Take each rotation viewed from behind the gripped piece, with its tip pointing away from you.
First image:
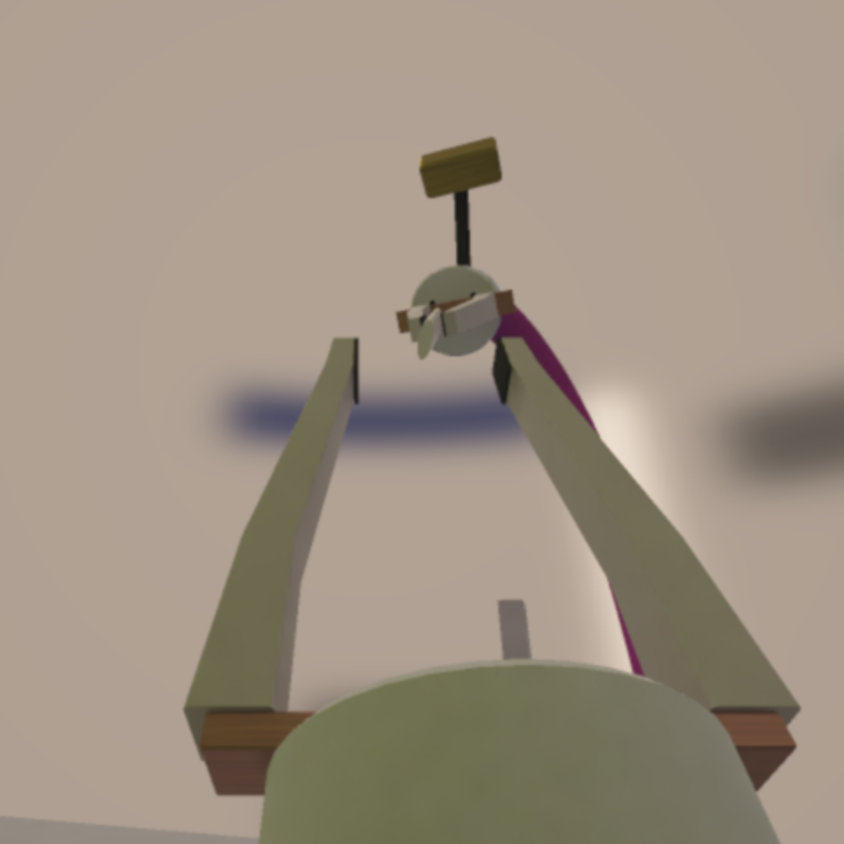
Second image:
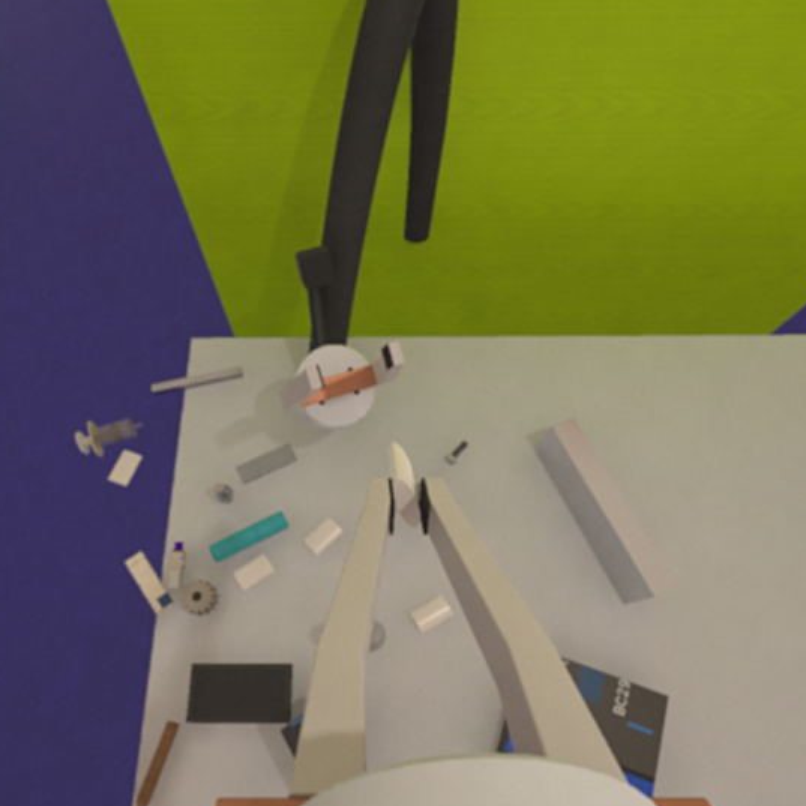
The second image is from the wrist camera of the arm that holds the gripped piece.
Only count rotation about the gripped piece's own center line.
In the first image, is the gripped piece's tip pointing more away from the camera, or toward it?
toward

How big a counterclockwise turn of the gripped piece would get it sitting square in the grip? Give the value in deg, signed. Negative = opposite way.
-22

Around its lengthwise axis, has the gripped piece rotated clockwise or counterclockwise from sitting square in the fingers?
counterclockwise
